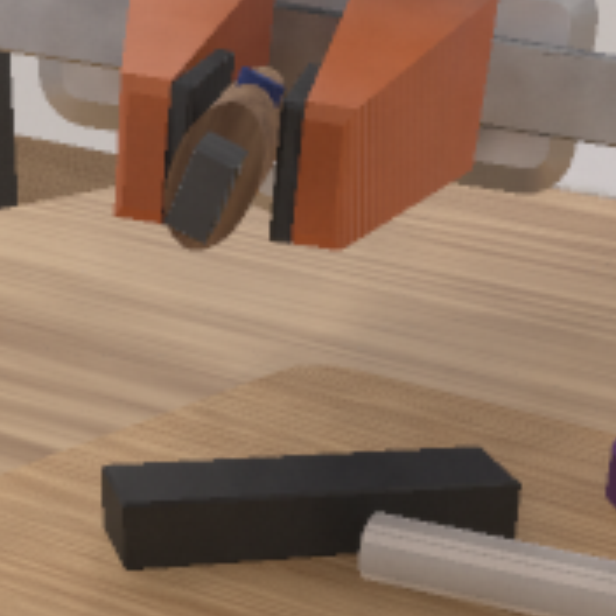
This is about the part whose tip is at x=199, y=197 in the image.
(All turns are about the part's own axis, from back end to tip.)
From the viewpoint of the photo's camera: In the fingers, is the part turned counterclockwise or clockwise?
clockwise
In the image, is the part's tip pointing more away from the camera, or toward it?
toward
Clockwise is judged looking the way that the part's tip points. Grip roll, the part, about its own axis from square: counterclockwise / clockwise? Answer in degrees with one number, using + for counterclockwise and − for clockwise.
18
